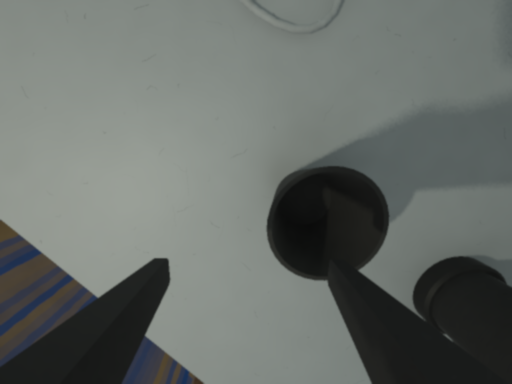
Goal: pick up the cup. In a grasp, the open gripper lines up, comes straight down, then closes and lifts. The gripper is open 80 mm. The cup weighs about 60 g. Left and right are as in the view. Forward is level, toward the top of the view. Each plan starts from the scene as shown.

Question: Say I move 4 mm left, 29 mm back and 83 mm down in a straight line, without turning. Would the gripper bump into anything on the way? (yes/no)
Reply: yes

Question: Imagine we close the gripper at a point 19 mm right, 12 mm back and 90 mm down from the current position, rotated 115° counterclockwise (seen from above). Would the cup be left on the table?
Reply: Yes.

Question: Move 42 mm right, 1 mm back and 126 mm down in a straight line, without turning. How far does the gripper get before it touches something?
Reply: About 102 mm
